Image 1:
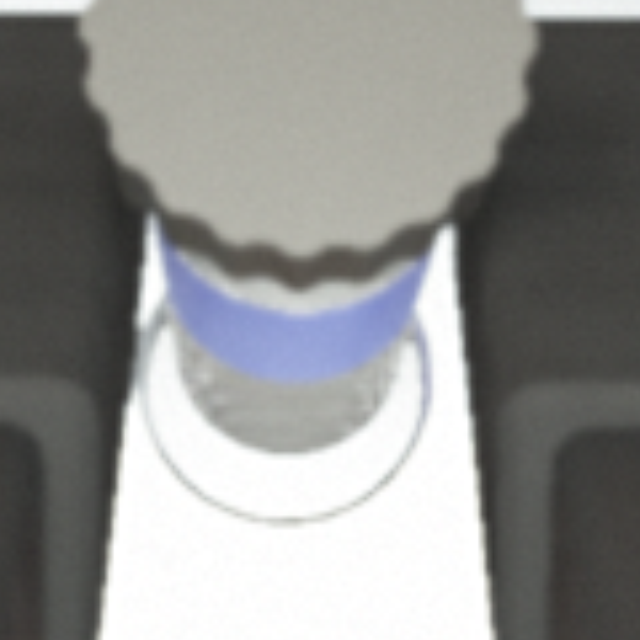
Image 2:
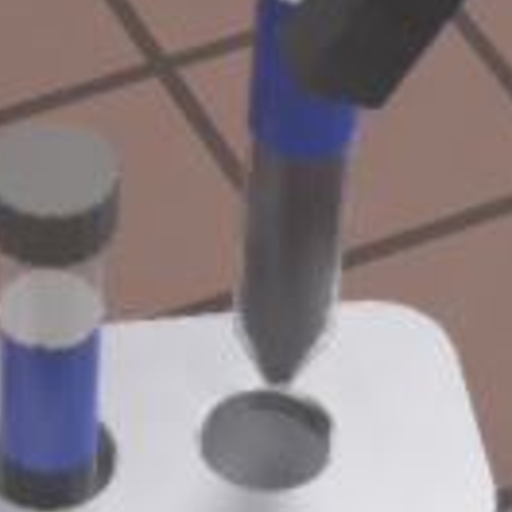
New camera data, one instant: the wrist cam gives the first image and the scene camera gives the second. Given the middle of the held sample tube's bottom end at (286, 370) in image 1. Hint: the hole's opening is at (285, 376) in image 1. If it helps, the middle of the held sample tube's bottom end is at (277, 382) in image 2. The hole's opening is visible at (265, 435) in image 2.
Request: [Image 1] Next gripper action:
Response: It's lined up and straight, so slide it straight in.
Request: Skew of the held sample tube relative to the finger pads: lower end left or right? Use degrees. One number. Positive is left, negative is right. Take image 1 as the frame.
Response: 1
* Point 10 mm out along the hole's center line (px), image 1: (285, 350)
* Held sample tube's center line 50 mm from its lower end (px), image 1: (297, 192)
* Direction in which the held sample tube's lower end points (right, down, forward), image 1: [0.00, 0.19, 0.98]
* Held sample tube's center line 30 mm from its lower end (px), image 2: (296, 178)
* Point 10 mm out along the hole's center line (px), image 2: (271, 373)
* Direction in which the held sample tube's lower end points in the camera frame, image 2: [0.02, 0.70, 0.71]
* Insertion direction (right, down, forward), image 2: [0.01, 0.70, 0.72]
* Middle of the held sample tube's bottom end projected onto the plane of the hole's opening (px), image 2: (272, 434)
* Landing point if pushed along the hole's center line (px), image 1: (286, 391)
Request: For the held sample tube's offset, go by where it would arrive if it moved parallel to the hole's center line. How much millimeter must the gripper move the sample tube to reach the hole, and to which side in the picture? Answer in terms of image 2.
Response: 1 mm to the left
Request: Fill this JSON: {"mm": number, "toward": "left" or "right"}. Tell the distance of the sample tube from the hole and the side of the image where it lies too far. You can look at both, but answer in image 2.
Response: {"mm": 1, "toward": "right"}
